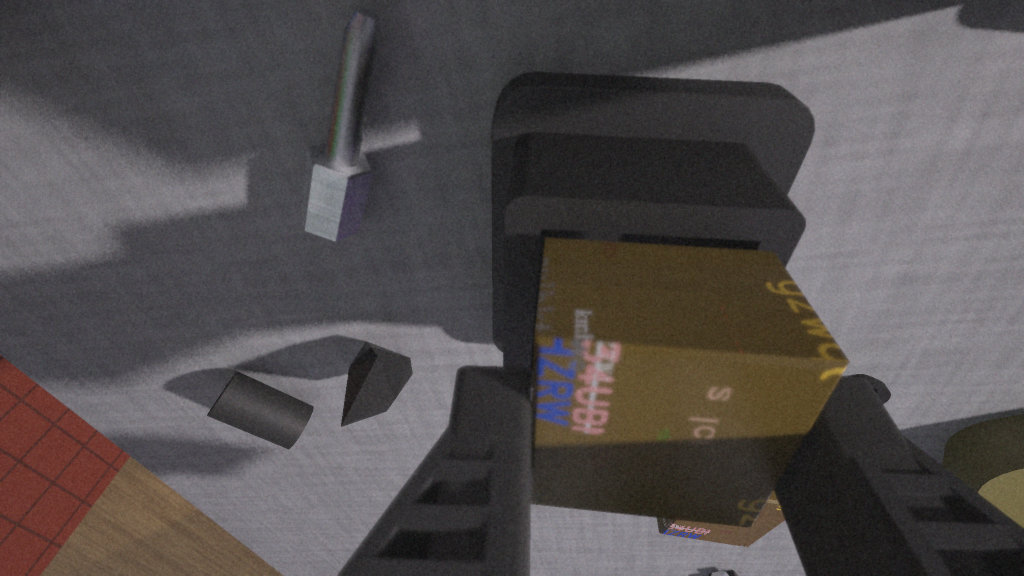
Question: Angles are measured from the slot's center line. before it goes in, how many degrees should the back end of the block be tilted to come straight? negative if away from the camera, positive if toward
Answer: -6°
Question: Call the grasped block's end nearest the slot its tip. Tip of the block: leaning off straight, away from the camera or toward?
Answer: Away
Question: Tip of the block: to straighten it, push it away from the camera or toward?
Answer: Toward
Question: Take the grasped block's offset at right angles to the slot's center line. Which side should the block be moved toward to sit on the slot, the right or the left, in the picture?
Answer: left
